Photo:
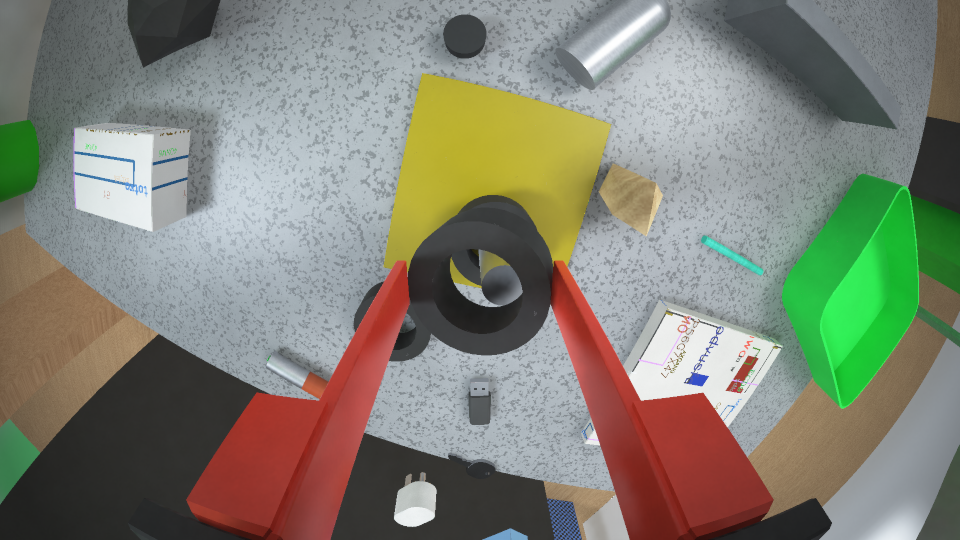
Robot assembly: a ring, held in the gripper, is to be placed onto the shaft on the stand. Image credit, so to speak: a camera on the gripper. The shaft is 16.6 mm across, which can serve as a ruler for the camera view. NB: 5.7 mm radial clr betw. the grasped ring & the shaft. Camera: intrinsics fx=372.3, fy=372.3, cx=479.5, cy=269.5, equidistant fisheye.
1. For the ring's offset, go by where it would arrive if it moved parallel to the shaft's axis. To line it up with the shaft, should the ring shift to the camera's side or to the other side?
the other side

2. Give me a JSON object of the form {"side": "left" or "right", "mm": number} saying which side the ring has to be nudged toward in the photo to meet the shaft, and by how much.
{"side": "right", "mm": 4}

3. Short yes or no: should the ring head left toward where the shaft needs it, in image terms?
No

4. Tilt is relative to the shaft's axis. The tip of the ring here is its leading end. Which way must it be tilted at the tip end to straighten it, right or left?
left

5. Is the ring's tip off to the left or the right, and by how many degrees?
The right, 14°
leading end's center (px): (488, 270)
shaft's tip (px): (503, 285)
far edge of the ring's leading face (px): (498, 326)
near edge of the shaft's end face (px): (500, 265)
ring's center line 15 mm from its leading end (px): (479, 288)
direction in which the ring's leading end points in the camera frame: [0.22, -0.36, 0.91]
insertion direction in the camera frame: [-0.03, -0.37, 0.93]
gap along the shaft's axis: 7 mm
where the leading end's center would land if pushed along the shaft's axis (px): (487, 263)
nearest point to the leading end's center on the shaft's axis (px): (505, 293)
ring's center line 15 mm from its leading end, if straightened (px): (491, 288)
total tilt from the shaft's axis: 15°
